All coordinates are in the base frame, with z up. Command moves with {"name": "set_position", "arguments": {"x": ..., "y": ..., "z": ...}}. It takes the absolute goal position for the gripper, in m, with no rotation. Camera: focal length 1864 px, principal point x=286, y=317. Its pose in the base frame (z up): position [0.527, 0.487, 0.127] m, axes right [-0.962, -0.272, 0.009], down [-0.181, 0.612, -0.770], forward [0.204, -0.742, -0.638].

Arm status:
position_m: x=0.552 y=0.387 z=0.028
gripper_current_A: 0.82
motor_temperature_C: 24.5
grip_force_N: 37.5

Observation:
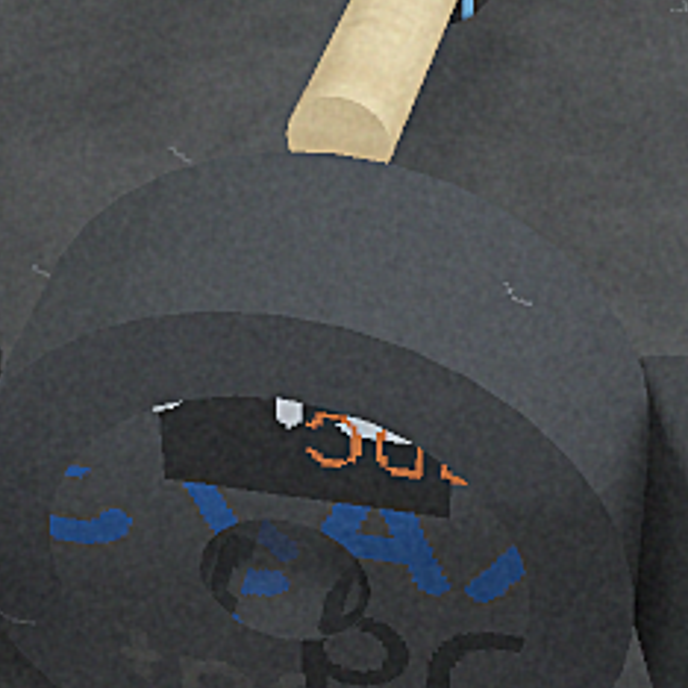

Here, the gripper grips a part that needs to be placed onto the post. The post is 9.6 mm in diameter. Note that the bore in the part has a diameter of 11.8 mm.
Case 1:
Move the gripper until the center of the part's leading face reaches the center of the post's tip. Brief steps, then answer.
Now at x=0.552 y=0.387 z=0.028
Move by x=0.009 y=-0.034 z=0.000
x: 0.552 + 0.009 = 0.561
y: 0.387 - 0.034 = 0.353
z: 0.028 + 0.000 = 0.028
So: {"name": "set_position", "arguments": {"x": 0.561, "y": 0.353, "z": 0.028}}

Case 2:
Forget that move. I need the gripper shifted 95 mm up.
{"name": "set_position", "arguments": {"x": 0.552, "y": 0.387, "z": 0.123}}
